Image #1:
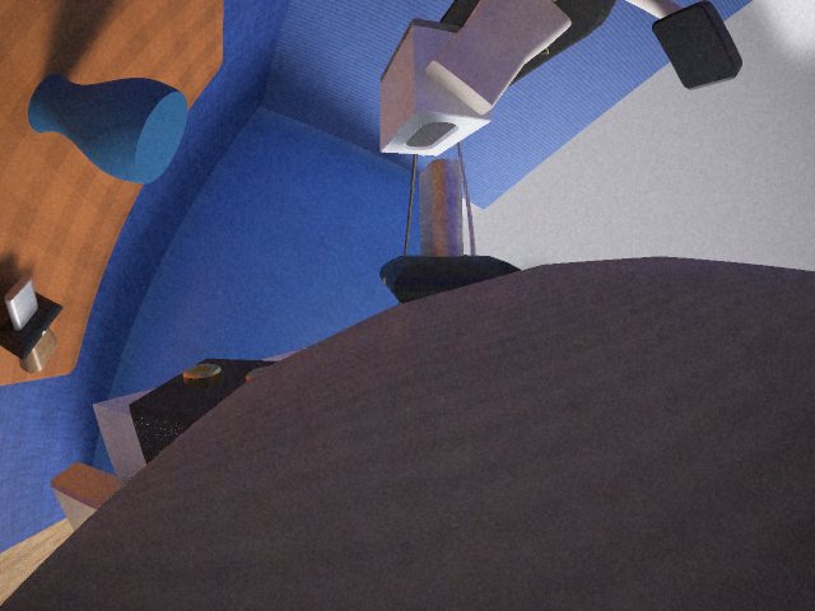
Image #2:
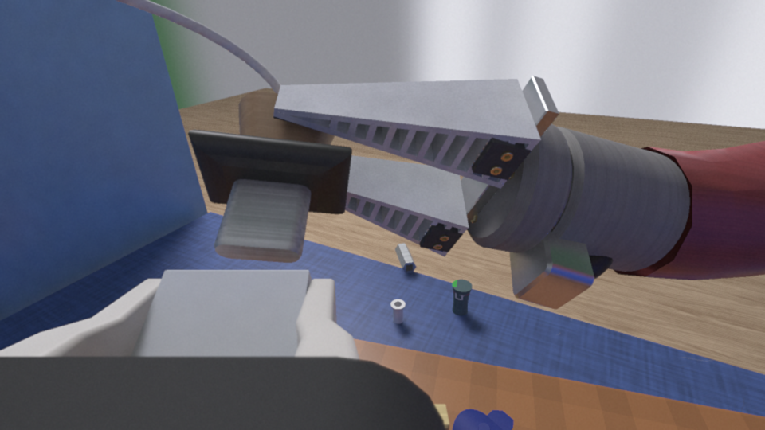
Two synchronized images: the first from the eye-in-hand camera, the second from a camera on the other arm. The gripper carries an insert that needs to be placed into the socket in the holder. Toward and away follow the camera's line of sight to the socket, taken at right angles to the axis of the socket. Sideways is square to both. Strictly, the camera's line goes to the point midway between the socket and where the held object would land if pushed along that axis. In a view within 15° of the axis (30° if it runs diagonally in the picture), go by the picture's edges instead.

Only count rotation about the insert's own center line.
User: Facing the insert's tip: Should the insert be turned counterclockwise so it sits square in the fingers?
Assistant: no
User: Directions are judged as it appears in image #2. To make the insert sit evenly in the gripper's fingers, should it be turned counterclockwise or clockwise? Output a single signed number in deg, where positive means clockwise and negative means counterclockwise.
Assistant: 8
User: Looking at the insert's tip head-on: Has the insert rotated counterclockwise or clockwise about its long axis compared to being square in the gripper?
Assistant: counterclockwise
